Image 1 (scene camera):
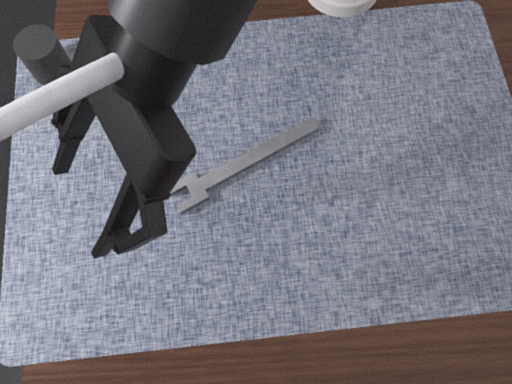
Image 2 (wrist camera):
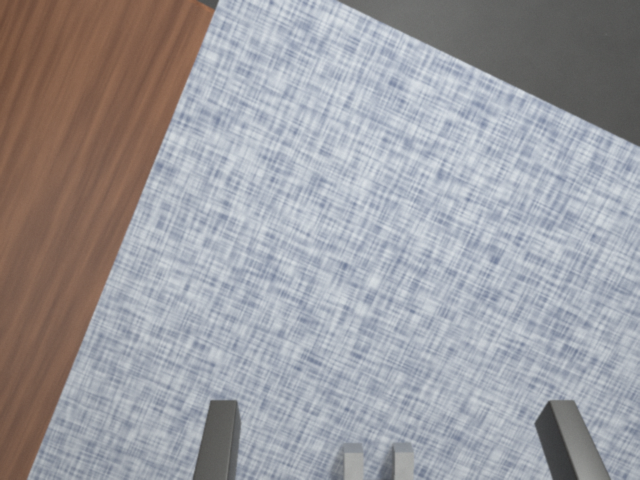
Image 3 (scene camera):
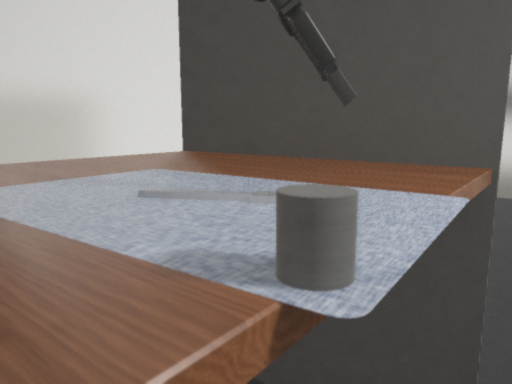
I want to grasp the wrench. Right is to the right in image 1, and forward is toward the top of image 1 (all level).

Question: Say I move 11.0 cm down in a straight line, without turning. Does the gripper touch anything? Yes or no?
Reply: Yes
